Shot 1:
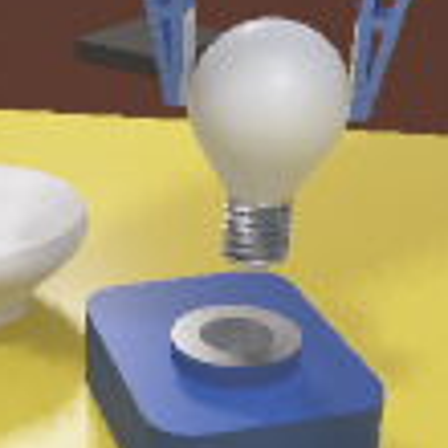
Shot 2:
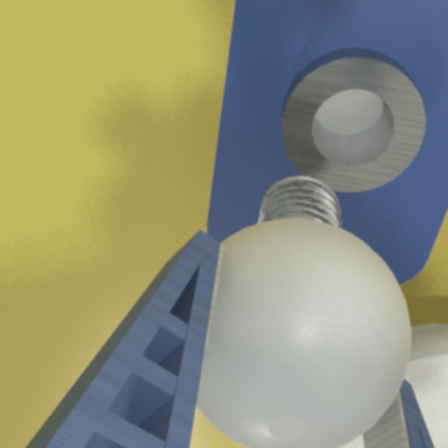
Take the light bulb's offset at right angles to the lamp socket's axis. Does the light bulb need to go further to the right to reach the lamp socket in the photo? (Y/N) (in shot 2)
Y

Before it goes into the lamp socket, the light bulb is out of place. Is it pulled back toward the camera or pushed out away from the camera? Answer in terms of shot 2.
Pushed out

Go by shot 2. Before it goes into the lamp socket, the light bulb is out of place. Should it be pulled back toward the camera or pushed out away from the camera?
Pulled back

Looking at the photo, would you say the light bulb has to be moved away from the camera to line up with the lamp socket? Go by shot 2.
No

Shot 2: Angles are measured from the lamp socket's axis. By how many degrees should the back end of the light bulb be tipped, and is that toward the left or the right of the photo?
2°, toward the right.
